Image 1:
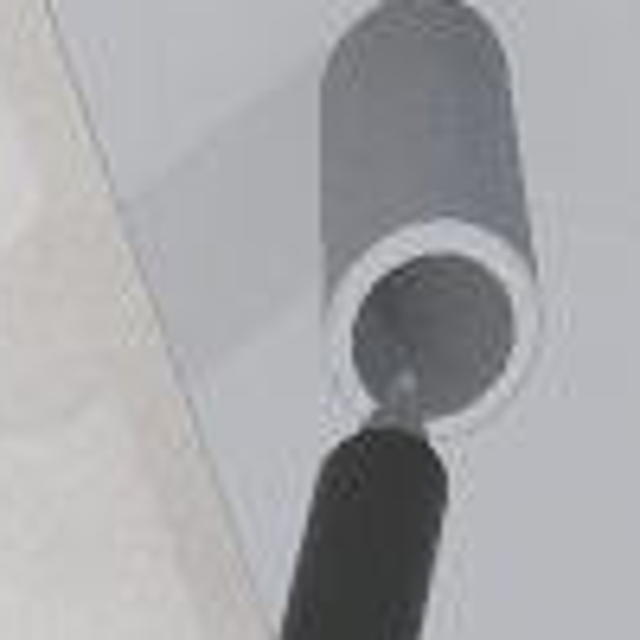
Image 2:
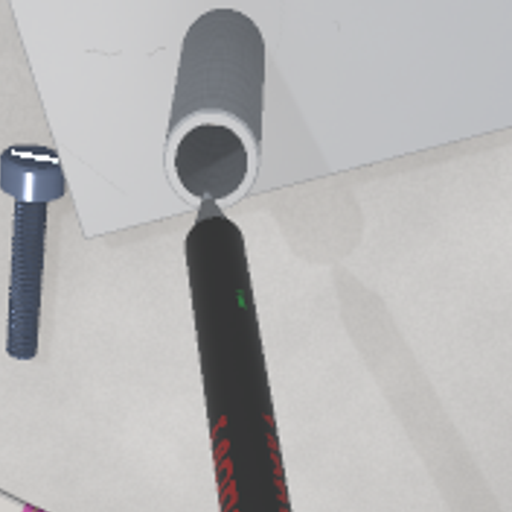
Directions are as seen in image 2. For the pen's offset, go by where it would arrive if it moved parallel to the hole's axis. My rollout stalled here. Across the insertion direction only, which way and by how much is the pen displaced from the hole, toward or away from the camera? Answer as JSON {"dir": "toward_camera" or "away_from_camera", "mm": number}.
{"dir": "away_from_camera", "mm": 2}
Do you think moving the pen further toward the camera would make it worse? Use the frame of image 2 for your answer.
No
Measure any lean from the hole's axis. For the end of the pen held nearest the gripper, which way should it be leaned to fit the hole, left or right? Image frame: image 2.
left
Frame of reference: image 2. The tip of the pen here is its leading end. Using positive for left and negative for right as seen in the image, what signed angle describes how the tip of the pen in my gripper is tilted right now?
8°
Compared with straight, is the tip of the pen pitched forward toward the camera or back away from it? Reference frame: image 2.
The tip is pitched forward toward the camera.
